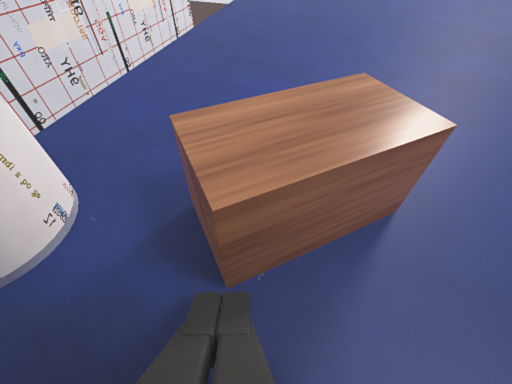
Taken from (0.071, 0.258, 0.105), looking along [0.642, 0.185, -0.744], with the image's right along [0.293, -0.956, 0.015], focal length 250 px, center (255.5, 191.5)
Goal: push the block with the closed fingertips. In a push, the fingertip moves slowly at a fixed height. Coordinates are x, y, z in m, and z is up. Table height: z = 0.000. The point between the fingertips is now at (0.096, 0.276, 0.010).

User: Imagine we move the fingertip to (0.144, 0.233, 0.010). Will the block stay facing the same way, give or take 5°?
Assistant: Yes

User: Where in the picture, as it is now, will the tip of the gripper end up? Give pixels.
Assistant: (353, 229)

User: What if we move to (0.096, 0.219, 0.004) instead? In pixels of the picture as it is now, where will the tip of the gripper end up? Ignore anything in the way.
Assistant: (381, 365)
